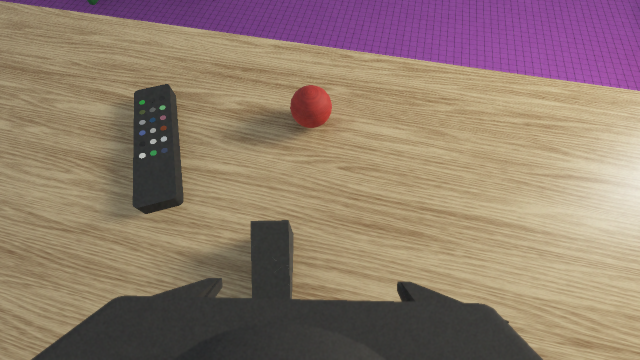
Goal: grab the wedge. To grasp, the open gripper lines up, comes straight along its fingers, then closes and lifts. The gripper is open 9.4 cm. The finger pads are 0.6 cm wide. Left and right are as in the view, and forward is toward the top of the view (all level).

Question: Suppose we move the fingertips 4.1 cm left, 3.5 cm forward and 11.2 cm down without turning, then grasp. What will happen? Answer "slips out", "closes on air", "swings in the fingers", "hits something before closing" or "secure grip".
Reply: secure grip
